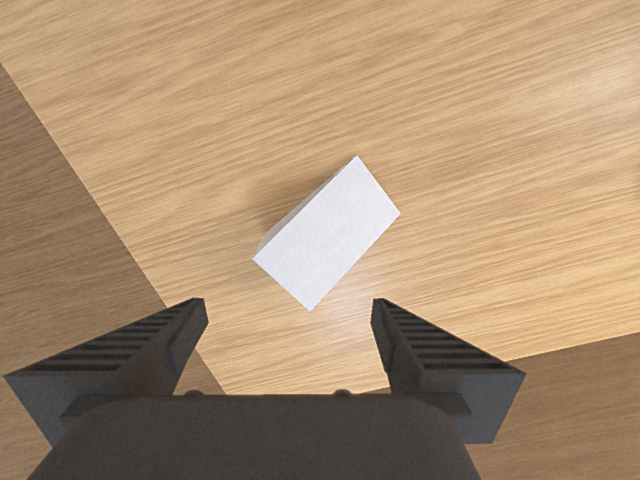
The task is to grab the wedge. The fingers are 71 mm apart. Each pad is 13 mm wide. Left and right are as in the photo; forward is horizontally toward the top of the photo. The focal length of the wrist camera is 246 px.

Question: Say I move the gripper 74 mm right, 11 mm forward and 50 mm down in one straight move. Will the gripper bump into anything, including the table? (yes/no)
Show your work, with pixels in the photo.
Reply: Path of the gripper's tip: (289, 310) to (418, 240)
Height above the table: 94 mm to 44 mm
Nothing is in the way.
Answer: no
